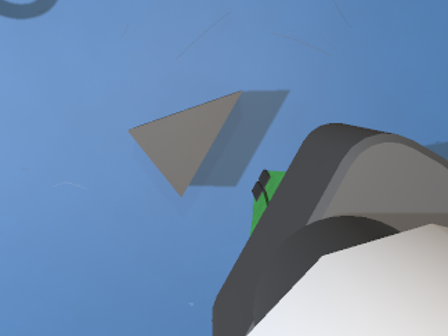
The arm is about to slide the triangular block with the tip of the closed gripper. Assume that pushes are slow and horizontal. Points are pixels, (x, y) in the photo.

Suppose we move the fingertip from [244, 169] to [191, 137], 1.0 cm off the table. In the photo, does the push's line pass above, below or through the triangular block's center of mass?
Through it

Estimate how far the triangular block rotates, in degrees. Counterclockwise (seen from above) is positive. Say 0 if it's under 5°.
0
